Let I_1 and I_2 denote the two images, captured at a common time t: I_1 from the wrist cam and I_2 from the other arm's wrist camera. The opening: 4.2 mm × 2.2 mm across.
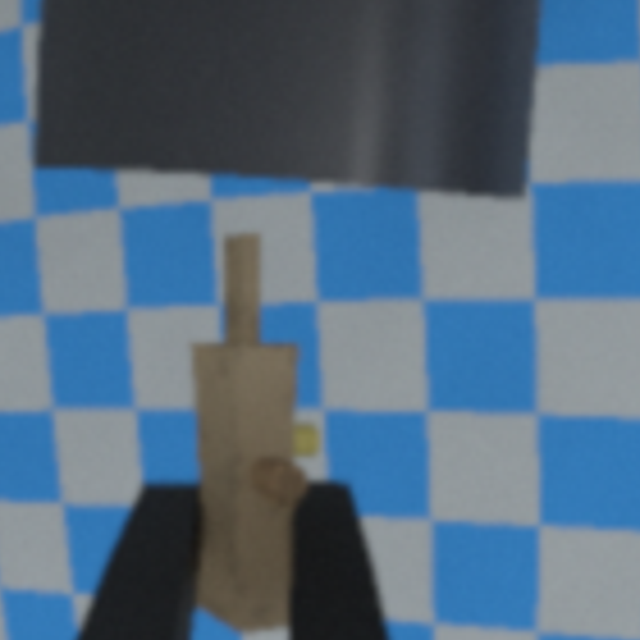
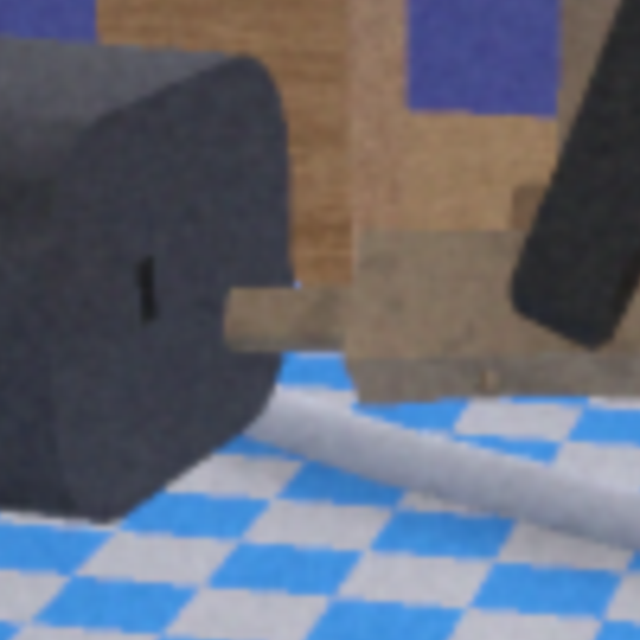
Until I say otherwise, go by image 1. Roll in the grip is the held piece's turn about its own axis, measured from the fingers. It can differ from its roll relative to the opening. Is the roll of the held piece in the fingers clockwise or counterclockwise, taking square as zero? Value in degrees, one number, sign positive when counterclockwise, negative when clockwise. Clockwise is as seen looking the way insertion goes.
-27
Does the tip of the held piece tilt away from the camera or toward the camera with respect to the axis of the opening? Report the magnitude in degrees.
Away, 7°
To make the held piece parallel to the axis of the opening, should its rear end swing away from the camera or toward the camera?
Away
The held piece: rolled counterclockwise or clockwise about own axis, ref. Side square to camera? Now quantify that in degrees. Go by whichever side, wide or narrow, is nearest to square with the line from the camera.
Can't tell exactly from this view: somewhere between 51° clockwise and 4° clockwise. A closer look or another angle would help.
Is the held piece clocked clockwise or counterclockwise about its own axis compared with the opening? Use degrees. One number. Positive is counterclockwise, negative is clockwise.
-48
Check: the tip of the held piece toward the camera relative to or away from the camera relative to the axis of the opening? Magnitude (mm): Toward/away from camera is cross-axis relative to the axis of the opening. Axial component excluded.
Away, 0.9 mm
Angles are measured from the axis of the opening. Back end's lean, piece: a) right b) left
a
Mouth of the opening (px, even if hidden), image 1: (216,173)
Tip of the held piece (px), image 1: (241,235)
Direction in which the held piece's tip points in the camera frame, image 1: [-0.01, -0.97, -0.24]
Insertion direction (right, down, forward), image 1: [0.06, -0.93, -0.36]
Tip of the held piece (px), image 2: (229,320)
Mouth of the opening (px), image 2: (147,291)
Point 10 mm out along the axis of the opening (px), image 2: (288,306)
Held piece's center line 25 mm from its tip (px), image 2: (605,313)
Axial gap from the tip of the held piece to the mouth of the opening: 5.0 mm
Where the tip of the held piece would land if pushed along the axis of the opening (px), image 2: (160,312)
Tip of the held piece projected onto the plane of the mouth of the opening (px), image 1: (245,174)
